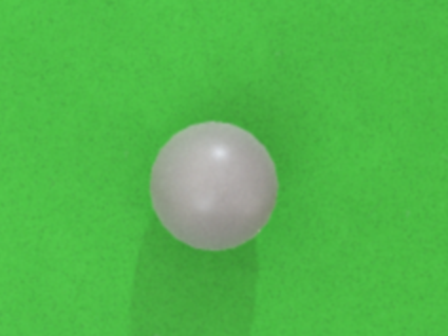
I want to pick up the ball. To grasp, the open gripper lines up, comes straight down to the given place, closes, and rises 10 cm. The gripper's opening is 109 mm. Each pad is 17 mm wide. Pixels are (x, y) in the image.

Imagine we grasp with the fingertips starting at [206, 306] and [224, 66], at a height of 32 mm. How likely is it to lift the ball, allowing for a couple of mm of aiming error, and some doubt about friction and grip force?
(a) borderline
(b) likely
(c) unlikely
b
